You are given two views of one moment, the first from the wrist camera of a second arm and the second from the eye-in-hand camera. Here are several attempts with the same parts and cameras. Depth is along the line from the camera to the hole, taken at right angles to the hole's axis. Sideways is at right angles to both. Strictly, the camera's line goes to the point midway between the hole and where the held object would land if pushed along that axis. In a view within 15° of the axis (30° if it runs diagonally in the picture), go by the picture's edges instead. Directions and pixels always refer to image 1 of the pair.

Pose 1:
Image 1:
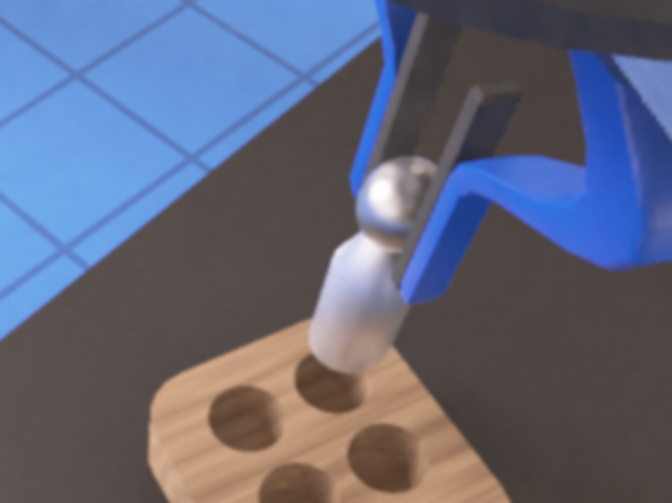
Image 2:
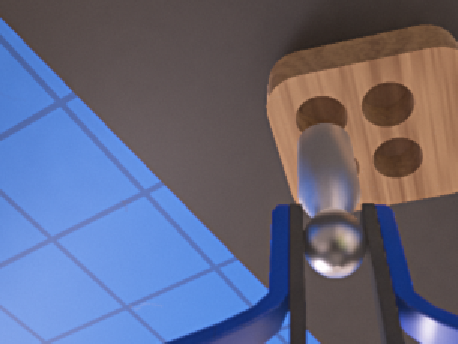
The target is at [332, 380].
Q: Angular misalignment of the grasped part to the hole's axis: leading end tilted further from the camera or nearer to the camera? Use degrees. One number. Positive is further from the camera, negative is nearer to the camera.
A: 0
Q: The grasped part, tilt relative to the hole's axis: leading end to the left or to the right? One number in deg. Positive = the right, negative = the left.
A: 0

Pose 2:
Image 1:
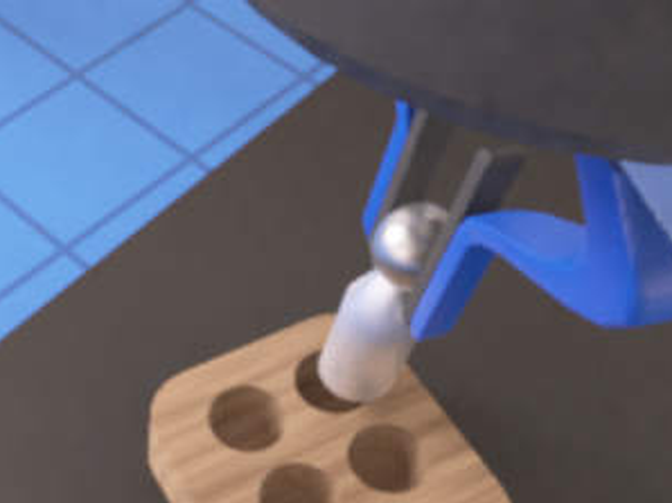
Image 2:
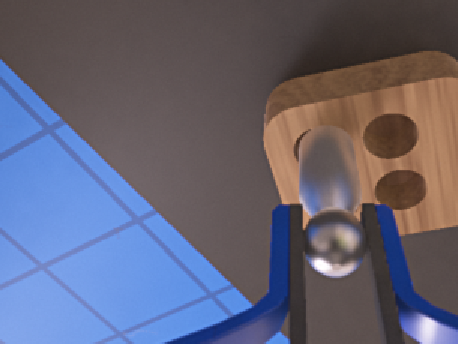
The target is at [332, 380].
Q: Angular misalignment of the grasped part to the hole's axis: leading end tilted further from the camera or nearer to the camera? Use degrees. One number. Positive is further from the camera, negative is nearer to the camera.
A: -2
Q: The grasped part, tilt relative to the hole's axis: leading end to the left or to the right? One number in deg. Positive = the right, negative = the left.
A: -1

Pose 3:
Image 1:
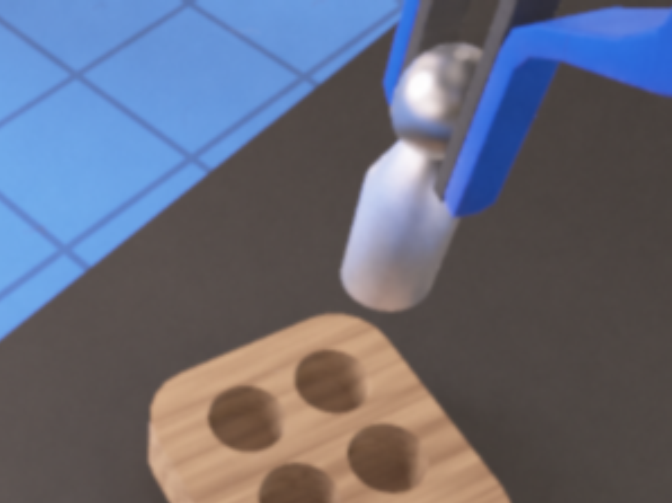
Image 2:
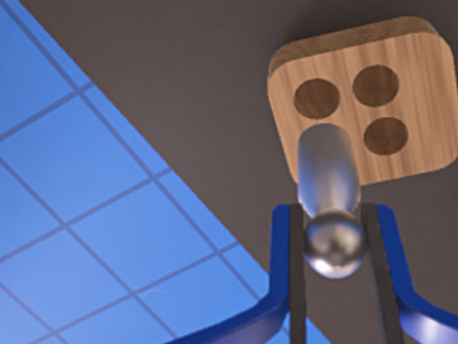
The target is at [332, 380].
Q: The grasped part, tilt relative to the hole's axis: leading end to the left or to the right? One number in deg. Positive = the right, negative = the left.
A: 3

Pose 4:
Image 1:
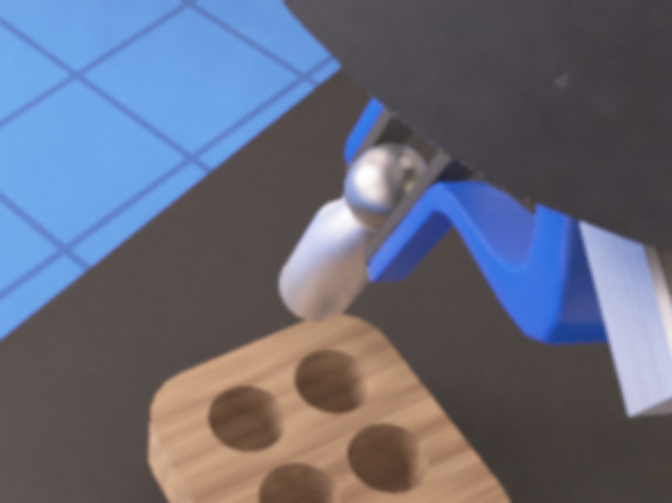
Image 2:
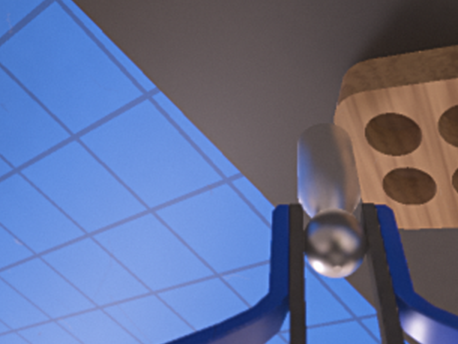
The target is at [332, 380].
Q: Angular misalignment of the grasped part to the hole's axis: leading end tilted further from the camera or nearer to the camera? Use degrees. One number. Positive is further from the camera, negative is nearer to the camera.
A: 9
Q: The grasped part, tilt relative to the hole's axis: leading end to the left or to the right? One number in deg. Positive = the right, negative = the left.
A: -12
